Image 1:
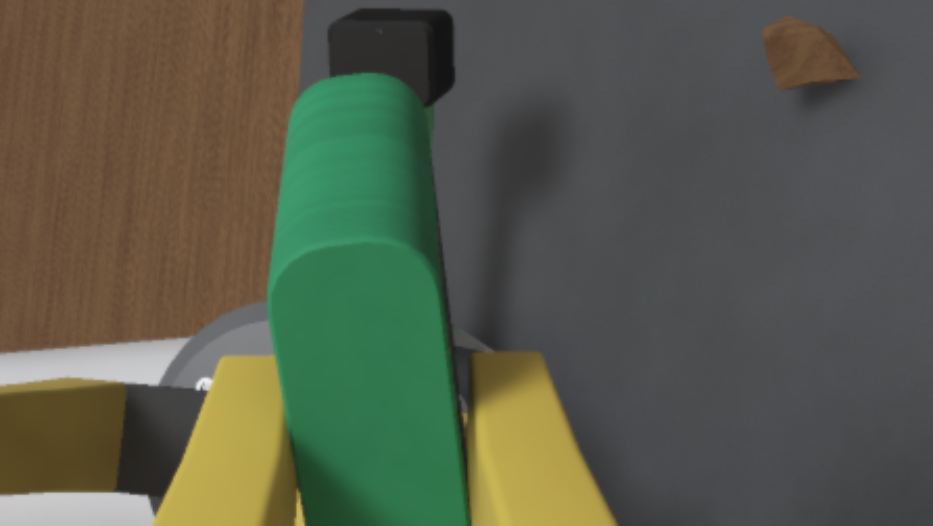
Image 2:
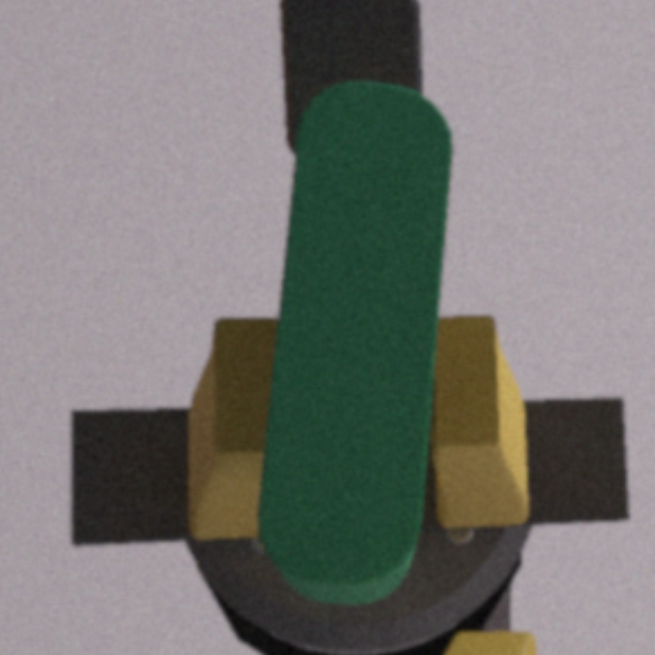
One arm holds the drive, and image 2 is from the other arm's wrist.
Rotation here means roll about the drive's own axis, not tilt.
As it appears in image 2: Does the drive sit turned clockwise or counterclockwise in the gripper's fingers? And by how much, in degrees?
6.4° clockwise
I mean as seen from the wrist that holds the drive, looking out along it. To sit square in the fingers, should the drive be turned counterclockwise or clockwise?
clockwise
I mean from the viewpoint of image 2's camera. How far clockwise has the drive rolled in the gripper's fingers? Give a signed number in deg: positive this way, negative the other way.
6.4
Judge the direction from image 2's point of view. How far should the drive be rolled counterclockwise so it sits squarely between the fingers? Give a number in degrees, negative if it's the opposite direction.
6.4
